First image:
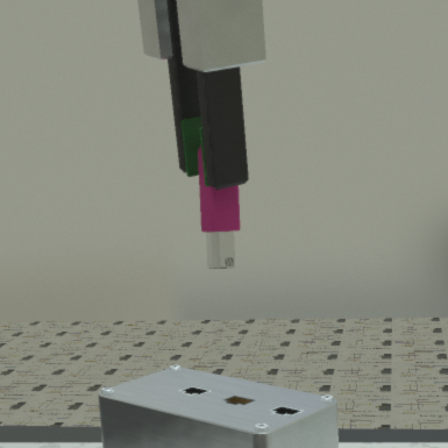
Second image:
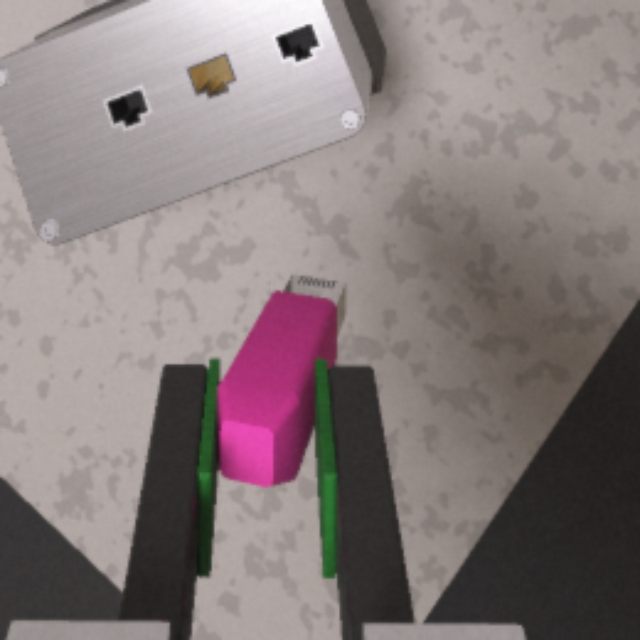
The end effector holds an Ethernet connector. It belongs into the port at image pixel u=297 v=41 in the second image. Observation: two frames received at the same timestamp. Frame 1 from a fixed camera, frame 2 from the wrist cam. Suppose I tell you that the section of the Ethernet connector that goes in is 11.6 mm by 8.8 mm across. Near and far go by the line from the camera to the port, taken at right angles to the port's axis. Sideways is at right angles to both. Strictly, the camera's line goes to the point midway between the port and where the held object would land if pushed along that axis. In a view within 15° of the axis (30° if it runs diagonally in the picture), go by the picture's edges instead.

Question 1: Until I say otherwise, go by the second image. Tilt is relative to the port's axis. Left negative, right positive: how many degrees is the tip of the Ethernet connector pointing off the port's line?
6°
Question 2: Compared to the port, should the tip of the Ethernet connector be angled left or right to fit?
Left.
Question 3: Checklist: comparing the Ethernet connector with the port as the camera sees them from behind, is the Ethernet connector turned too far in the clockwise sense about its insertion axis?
Yes
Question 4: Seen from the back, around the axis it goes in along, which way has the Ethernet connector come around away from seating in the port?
Clockwise
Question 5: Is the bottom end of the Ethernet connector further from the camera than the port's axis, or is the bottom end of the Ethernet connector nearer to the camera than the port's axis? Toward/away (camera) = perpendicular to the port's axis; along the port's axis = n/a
Further
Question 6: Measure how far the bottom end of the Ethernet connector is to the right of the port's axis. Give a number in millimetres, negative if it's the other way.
26
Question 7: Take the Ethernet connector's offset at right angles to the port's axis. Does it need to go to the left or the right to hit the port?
left
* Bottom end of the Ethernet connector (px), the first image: [222, 267]
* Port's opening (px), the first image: [286, 410]
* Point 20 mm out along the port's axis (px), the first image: [285, 369]
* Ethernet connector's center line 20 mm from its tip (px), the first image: [220, 219]
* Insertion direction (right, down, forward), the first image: [0.05, 0.97, 0.25]
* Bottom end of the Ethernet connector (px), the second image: [318, 294]
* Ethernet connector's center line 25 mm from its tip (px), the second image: [291, 355]
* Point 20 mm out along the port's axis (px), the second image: [288, 57]
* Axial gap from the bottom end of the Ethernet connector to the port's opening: 73 mm
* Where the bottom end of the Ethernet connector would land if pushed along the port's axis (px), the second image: [345, 166]
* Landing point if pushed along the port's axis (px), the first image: [230, 434]
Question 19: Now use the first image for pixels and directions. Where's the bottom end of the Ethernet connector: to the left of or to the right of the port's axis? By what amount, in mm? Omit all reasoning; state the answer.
25 mm left
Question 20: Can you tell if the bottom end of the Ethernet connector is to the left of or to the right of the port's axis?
Left
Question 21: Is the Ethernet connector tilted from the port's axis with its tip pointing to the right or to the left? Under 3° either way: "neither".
neither
